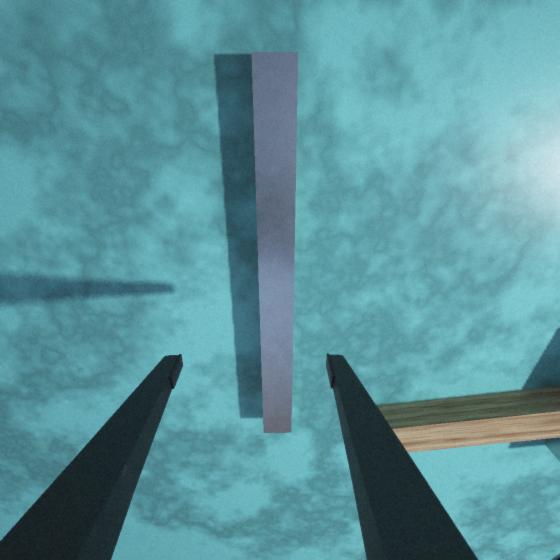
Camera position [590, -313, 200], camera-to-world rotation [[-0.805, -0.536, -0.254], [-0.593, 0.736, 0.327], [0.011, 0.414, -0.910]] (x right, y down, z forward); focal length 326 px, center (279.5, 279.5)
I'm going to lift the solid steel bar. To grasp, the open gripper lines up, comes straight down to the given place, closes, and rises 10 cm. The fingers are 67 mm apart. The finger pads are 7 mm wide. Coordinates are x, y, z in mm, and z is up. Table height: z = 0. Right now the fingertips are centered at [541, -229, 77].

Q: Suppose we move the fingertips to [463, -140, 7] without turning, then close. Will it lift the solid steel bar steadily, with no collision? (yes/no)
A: no

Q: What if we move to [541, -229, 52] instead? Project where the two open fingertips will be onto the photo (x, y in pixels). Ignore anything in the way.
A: [194, 329] and [319, 329]

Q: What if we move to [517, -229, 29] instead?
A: [237, 328] and [345, 328]

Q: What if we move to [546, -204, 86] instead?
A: [141, 401] and [286, 401]

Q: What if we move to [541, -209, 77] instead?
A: [162, 386] and [300, 386]

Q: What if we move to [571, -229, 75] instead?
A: [125, 324] and [274, 323]

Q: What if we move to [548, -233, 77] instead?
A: [173, 345] and [320, 345]

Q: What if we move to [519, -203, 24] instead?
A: [213, 349] and [315, 349]
